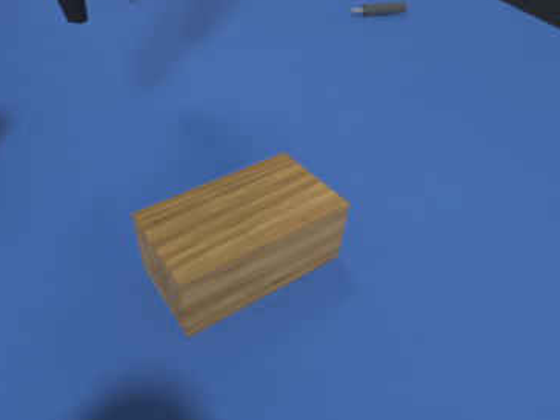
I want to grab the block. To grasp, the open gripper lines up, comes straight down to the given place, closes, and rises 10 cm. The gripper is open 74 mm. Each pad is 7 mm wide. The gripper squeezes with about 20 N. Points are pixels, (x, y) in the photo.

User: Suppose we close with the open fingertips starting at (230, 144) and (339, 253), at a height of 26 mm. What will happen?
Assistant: It's held firmly, and lifts cleanly.
